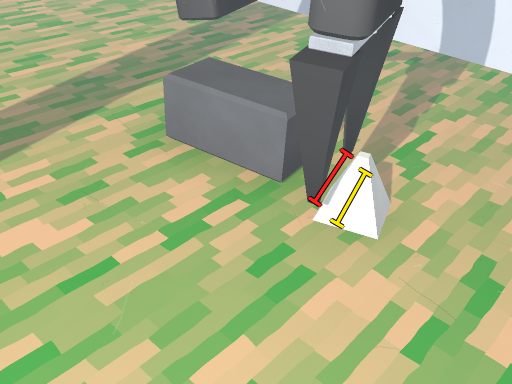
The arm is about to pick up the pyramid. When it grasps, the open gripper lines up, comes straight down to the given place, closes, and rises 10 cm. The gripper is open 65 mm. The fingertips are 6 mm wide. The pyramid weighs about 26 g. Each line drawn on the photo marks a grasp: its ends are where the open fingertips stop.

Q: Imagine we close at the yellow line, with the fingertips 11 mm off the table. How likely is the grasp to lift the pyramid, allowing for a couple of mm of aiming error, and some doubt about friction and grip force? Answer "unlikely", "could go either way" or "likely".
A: likely
